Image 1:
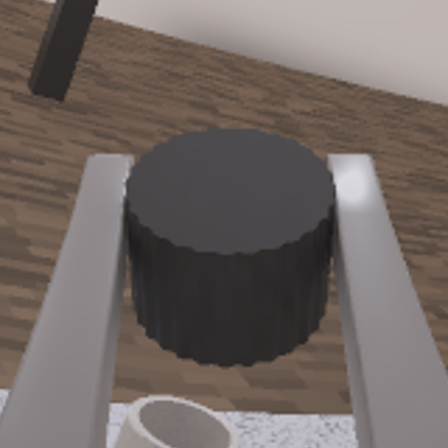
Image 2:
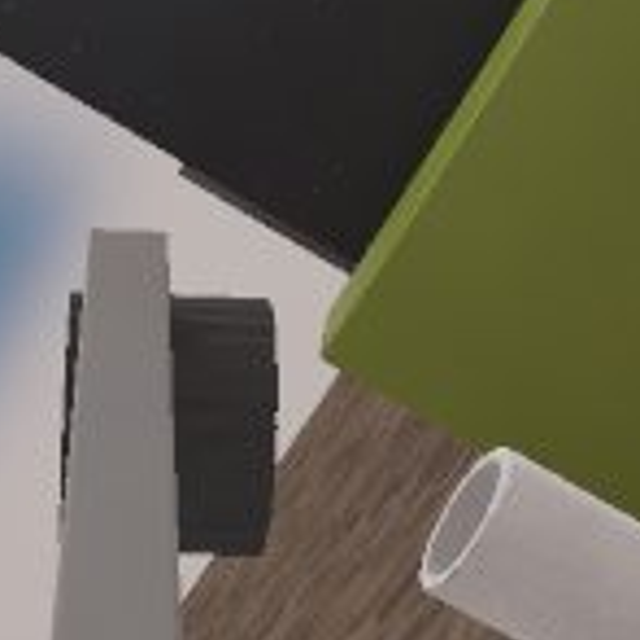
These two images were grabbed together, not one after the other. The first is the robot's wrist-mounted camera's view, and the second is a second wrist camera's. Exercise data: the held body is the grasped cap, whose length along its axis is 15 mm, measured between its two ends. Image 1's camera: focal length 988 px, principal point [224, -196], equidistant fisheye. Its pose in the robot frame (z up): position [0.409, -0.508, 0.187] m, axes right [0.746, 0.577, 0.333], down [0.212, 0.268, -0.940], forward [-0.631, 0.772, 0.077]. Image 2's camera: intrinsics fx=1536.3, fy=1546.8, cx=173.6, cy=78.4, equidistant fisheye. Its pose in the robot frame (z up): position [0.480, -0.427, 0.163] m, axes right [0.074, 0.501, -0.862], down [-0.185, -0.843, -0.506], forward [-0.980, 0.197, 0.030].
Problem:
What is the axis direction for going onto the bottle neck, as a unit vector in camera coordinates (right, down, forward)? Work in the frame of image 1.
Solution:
[-0.33, 0.94, -0.08]
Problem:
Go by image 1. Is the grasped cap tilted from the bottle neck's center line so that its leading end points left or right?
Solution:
right
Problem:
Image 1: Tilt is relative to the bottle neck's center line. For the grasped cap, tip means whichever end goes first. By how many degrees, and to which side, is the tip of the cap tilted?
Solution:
15° to the right
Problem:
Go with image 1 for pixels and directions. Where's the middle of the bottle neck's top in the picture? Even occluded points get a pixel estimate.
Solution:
[185, 427]
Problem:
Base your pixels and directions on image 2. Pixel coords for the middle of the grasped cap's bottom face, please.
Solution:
[263, 427]
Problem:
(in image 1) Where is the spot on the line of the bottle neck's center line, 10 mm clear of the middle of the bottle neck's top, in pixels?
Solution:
[216, 354]
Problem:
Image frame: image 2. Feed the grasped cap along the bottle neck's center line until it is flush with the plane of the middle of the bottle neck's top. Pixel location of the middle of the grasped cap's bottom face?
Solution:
[453, 534]
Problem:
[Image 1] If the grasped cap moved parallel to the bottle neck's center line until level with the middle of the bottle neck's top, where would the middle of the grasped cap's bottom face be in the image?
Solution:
[175, 429]
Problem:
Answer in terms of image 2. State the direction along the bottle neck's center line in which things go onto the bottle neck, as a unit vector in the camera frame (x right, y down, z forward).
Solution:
[0.86, 0.51, -0.03]
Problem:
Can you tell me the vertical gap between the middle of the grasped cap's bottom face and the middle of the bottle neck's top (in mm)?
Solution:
17.3
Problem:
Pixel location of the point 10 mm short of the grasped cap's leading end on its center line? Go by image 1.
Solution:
[230, 226]
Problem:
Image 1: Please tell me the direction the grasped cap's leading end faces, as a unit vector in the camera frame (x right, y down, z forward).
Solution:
[0.00, 0.96, 0.27]
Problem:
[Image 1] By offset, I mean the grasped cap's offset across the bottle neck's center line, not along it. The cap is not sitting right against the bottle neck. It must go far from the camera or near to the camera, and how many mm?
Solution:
Far from the camera, by 1.3 mm.
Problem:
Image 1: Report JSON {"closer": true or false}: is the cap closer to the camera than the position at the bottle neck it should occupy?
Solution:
{"closer": true}
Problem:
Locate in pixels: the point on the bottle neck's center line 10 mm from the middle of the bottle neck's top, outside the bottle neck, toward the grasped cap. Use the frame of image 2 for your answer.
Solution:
[355, 456]
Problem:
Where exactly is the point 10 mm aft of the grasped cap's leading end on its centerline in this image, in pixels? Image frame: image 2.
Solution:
[132, 423]
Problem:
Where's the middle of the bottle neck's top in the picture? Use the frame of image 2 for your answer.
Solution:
[463, 517]
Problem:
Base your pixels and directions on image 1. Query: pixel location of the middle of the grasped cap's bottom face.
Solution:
[229, 297]
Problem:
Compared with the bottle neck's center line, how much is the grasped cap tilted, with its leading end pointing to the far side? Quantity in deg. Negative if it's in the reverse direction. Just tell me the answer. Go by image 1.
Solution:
+24
